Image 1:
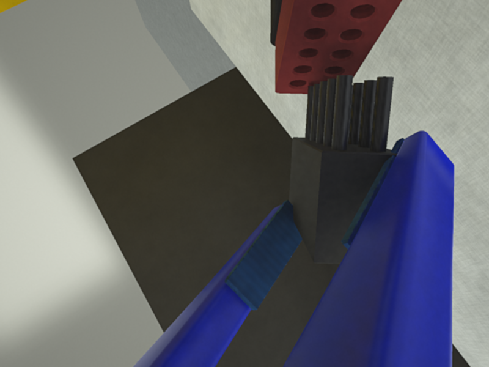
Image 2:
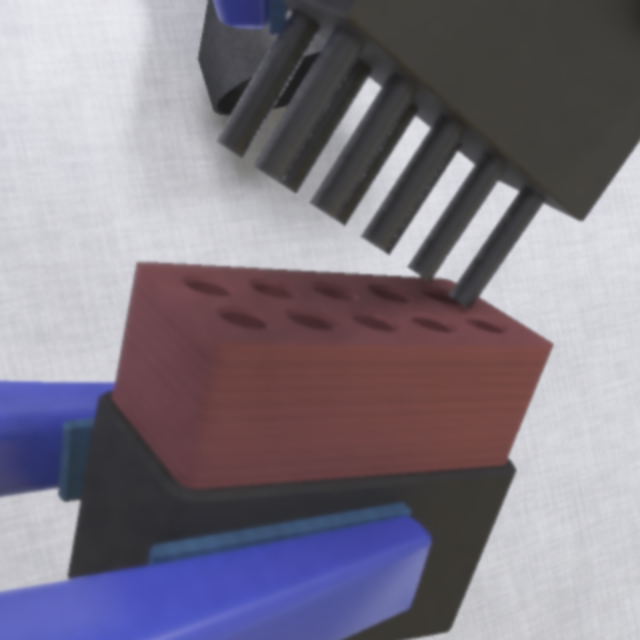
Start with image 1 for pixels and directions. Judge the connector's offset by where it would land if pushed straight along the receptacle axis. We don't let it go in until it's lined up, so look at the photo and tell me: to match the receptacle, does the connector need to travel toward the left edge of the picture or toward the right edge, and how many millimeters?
Toward the left edge, 4 mm
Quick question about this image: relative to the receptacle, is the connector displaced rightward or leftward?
It's displaced rightward.
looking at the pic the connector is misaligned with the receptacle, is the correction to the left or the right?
to the left
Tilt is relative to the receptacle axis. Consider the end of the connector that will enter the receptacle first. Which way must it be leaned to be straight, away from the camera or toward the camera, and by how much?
Away from the camera, 21°
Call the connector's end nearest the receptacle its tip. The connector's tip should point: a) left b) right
a
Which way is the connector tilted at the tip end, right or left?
Right
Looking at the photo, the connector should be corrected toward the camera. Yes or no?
Yes
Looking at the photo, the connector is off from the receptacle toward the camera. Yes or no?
No
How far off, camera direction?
2 mm too far from the camera.
